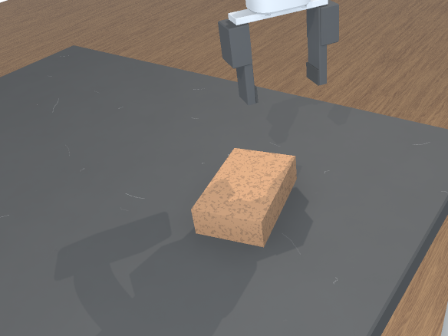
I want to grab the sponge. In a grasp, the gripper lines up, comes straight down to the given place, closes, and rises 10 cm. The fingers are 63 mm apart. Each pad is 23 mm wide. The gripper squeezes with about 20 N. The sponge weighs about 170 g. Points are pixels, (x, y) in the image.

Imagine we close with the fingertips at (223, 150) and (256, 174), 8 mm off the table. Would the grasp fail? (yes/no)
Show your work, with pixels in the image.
Way in: a finger hits the sponge at (264, 153).
Answer: yes
